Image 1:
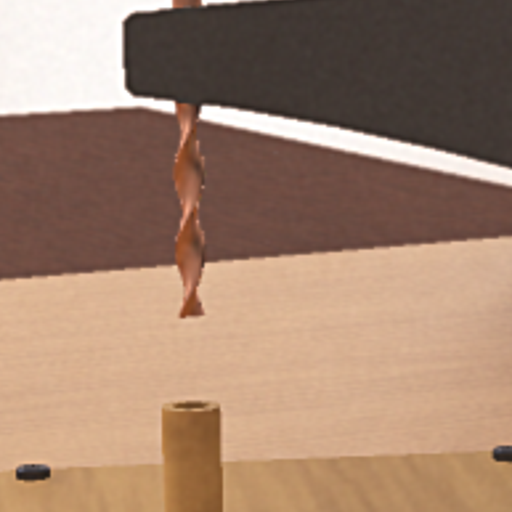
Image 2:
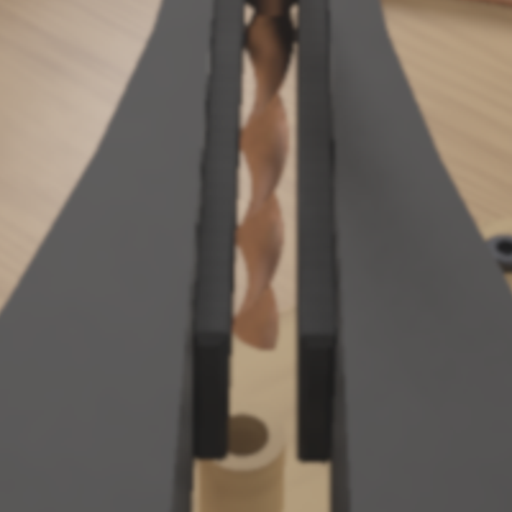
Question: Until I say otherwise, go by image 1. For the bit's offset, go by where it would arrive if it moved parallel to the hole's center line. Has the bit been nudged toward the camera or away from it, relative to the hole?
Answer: Away from it

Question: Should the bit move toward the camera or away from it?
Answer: toward

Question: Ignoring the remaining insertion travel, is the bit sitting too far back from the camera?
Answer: Yes.
